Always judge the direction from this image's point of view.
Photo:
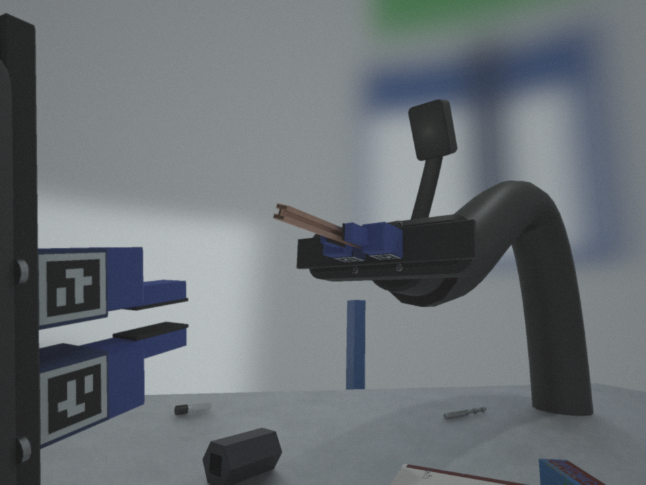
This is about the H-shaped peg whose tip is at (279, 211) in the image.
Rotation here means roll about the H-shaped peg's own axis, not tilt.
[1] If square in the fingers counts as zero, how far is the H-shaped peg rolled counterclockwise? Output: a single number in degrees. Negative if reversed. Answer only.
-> -17
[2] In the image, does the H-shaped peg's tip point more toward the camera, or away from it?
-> Toward
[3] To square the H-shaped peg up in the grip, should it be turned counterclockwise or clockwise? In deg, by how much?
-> Counterclockwise, 17 degrees
